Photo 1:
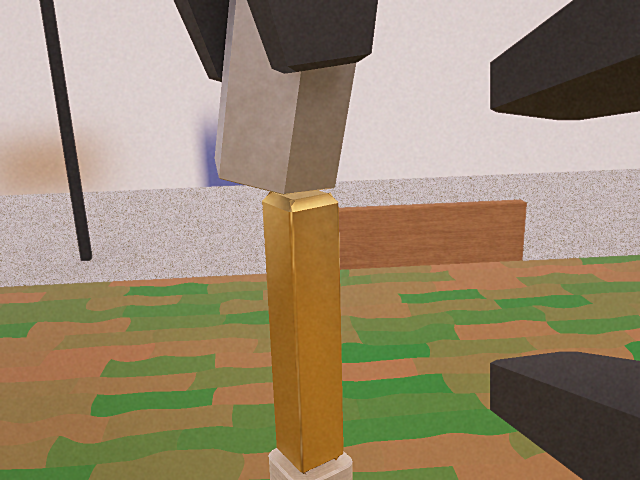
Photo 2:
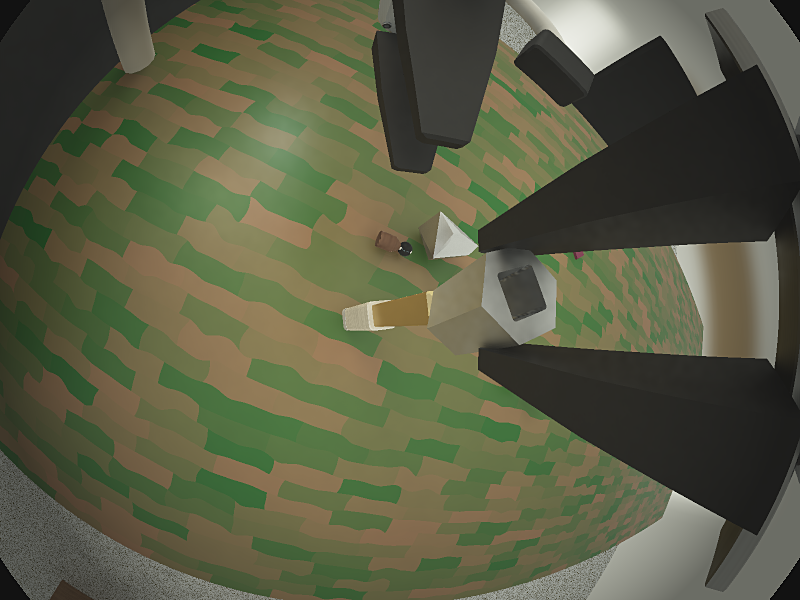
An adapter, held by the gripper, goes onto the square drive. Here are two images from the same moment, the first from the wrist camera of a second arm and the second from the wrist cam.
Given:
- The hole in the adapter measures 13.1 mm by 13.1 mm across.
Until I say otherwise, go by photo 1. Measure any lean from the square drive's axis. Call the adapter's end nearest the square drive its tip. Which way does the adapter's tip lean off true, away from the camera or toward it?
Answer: Away
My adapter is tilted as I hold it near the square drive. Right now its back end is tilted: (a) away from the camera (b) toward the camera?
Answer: b
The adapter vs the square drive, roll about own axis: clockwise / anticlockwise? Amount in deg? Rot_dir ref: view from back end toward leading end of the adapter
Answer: anticlockwise, 9°
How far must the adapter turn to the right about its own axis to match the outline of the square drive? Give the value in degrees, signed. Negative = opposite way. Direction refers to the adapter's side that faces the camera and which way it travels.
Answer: -9
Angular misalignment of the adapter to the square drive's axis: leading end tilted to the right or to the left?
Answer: left
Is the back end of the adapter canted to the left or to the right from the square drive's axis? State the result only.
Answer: right
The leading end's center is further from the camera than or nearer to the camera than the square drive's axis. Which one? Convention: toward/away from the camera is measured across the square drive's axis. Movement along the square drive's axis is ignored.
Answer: further
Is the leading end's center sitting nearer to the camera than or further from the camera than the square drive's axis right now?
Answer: further
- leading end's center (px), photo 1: (273, 173)
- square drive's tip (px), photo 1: (299, 192)
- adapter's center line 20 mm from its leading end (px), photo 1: (285, 81)
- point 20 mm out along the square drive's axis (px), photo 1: (295, 99)
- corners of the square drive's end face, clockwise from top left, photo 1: (266, 191), (306, 184), (333, 193), (291, 201)
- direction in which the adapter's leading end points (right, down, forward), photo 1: [-0.15, 0.92, 0.36]
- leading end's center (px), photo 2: (460, 317)
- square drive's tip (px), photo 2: (445, 306)
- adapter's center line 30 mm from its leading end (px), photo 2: (508, 298)
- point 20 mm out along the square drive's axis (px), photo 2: (478, 301)
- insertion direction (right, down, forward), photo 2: [-0.40, 0.09, 0.91]
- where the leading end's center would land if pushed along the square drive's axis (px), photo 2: (454, 317)
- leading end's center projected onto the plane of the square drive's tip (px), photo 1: (274, 191)
